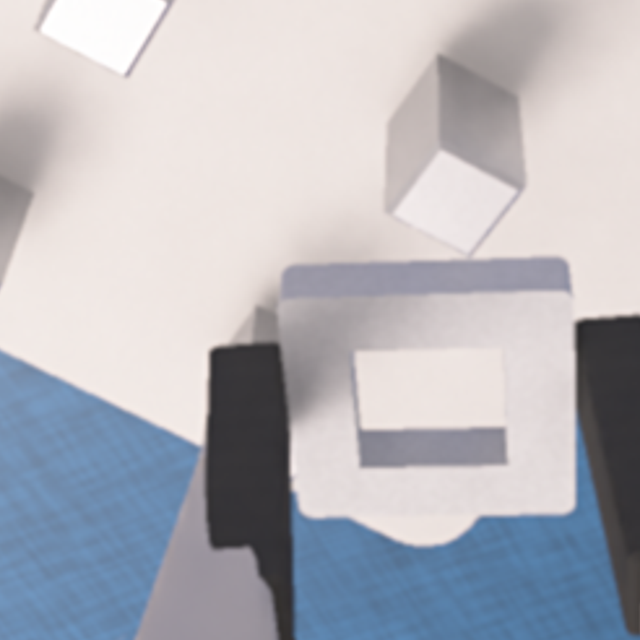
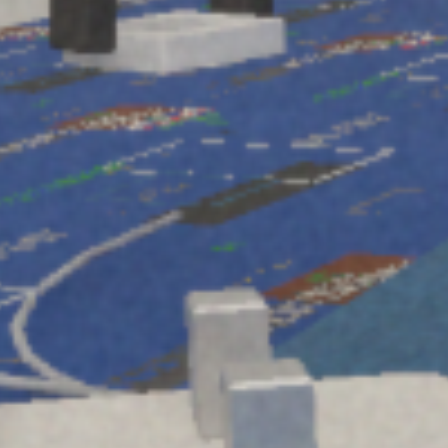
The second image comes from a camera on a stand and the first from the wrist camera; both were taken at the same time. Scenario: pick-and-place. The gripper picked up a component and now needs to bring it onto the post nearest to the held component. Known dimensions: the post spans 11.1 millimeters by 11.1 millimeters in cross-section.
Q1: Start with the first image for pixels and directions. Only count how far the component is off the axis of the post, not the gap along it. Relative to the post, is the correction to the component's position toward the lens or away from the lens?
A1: Away from the lens
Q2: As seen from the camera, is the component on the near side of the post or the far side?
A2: near
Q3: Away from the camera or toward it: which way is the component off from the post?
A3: toward
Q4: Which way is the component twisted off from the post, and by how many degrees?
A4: Counterclockwise, 35°
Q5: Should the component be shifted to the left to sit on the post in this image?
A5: No
